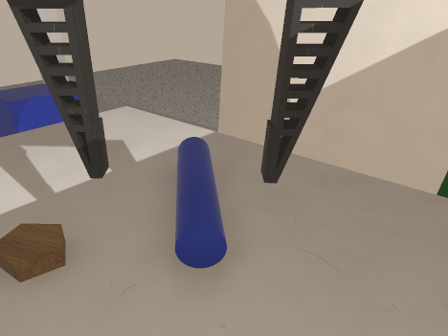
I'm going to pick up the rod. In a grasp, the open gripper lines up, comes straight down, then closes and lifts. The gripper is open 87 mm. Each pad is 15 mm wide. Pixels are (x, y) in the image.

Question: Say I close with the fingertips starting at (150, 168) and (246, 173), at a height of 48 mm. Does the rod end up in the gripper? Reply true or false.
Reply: false
